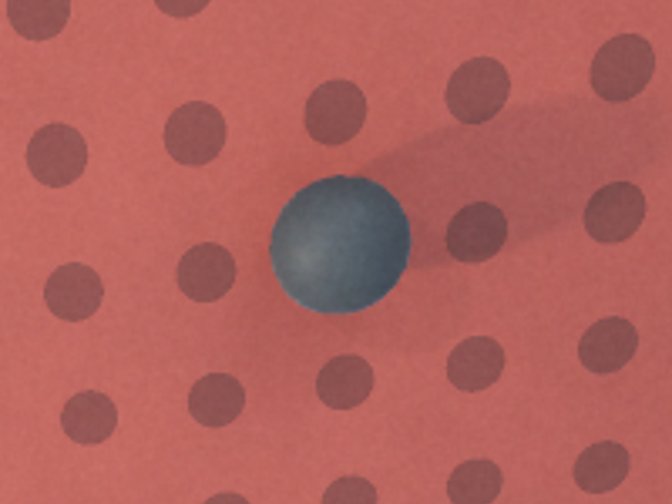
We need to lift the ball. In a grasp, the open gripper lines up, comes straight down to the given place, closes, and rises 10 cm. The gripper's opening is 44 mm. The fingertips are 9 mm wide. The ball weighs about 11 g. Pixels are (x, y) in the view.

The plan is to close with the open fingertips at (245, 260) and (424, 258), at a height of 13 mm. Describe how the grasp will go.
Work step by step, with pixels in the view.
Way in: clear.
The fingers overlap it by 20 mm from their tips.
Width at the pads: 32 mm
Once gripped, the pads press on it head-on.
Weight: about 11 g
Center of mass: (339, 245), 4 mm horizontally from the middle of where it's gripped
The pads can hold that.
Answer: It's held firmly, and lifts cleanly.
